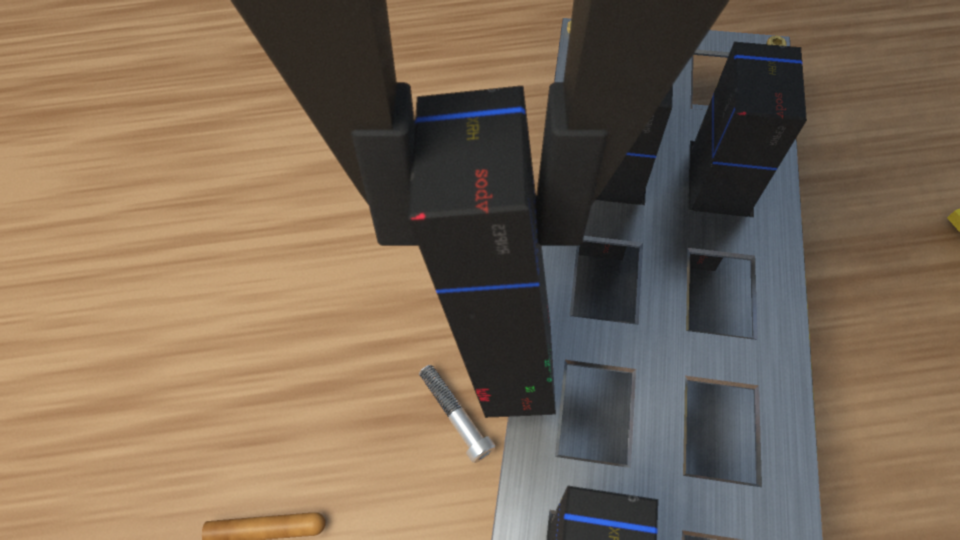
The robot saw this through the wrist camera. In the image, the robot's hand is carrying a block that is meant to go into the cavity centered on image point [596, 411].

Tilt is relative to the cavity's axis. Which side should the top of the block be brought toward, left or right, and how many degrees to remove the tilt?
Right, 7°
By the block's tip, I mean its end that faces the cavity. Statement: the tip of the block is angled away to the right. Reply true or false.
true
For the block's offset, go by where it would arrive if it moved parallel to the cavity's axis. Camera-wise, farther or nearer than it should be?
Farther
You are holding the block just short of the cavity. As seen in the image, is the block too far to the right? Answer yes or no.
No
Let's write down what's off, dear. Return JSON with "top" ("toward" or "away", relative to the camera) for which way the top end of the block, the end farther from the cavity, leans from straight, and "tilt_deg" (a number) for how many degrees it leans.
{"top": "away", "tilt_deg": 3}
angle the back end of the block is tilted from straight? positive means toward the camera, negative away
-3°
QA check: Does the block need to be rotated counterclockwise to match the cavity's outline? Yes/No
No
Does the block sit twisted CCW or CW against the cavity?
It sits twisted 9° CCW.
